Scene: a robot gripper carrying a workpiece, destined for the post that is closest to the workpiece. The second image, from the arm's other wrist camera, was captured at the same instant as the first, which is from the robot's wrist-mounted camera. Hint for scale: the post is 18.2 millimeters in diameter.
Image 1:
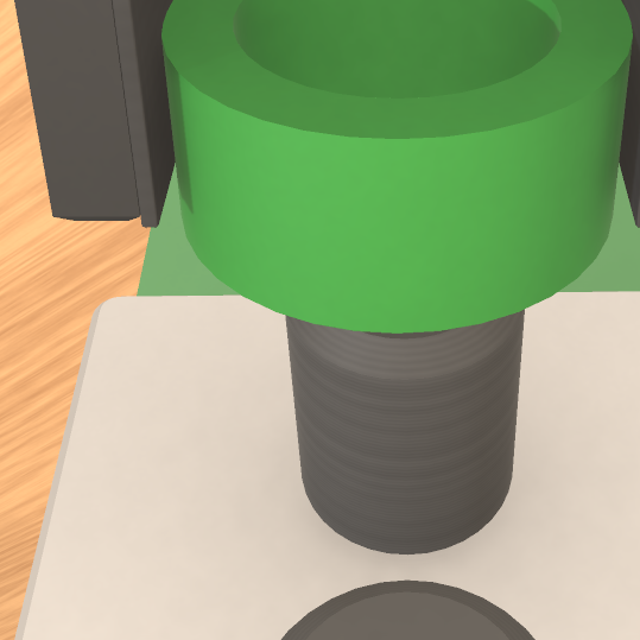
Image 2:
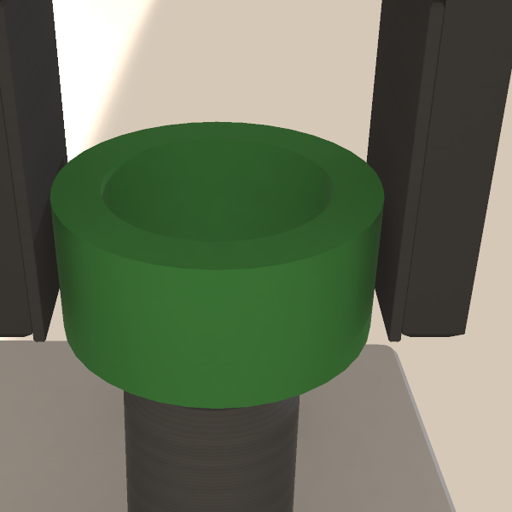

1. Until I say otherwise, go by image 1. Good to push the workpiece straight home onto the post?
Not yet. Swing the workpiece's back end 8° toward the viewer, pivoting on its leading end. Then slide it straight on.
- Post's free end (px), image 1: (404, 267)
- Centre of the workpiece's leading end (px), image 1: (397, 198)
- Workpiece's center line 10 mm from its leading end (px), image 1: (397, 72)
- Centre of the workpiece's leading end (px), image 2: (217, 313)
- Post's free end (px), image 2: (211, 374)
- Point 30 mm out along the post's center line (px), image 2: (215, 78)
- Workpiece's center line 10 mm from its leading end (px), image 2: (217, 224)
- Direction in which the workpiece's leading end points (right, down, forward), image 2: [0.00, 0.84, 0.55]
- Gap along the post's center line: 6.9 mm
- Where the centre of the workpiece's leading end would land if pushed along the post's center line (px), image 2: (216, 374)
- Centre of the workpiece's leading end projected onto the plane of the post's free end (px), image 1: (398, 267)
